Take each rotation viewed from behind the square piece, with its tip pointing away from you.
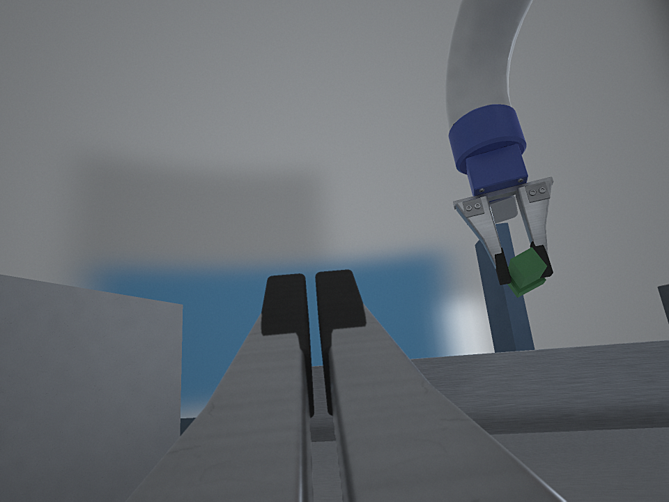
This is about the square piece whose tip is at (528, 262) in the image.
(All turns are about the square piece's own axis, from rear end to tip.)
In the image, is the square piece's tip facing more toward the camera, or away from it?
toward

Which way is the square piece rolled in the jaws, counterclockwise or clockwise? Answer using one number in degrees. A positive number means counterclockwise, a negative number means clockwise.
-20
